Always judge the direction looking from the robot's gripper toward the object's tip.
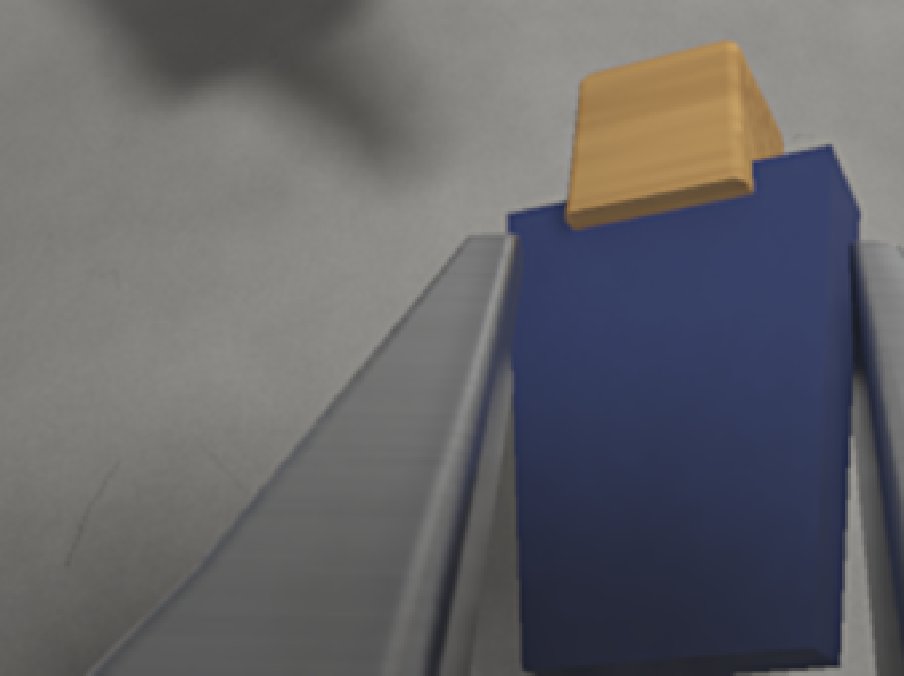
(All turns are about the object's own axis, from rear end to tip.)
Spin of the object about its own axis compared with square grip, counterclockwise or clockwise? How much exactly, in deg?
21° counterclockwise
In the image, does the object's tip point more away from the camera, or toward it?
away
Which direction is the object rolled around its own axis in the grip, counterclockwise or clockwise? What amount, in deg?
21° counterclockwise
